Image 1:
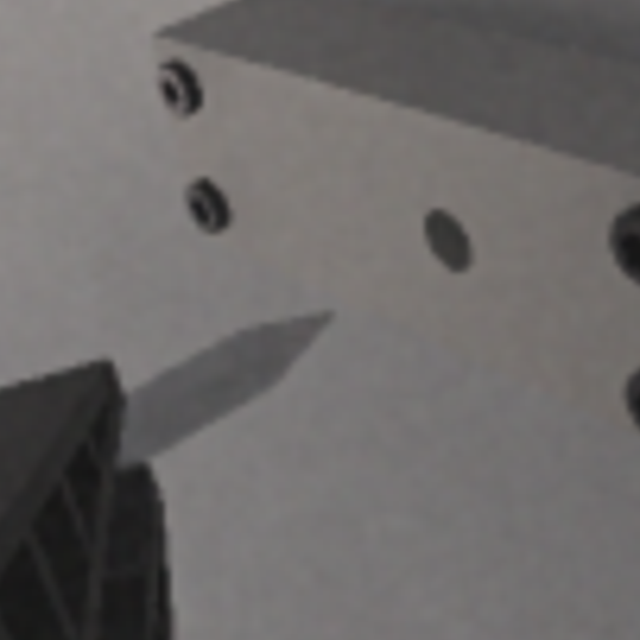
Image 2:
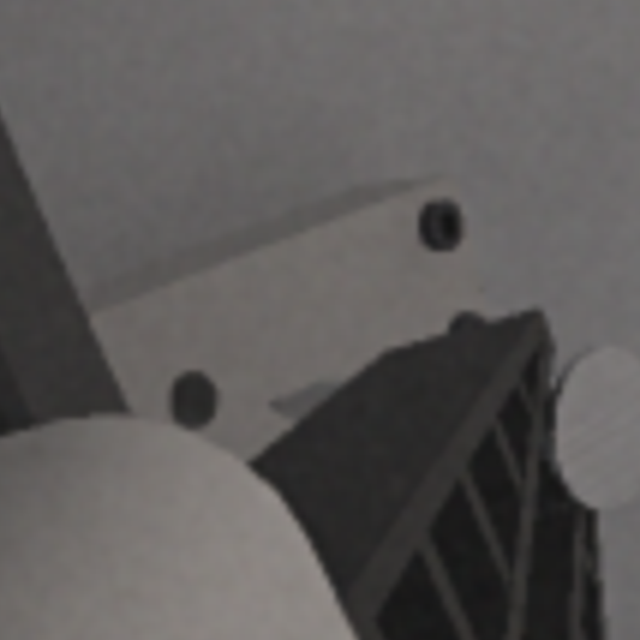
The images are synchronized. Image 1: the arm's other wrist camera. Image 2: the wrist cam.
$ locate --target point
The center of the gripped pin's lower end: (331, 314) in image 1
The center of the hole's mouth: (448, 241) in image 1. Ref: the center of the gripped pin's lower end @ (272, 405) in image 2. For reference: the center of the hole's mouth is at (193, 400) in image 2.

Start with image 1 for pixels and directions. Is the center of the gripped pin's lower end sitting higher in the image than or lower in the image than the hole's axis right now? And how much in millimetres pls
lower, 1 mm
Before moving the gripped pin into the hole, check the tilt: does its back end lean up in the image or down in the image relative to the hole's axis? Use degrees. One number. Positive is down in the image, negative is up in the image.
+1.1
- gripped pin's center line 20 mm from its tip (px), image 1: (149, 419)
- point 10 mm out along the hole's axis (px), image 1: (367, 286)
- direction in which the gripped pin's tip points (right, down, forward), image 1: [0.80, -0.42, 0.43]
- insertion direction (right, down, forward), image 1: [0.82, -0.41, 0.41]
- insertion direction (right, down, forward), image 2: [-0.78, 0.07, 0.62]
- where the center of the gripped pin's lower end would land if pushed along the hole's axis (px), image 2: (188, 399)
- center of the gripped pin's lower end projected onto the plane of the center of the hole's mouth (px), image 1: (452, 246)
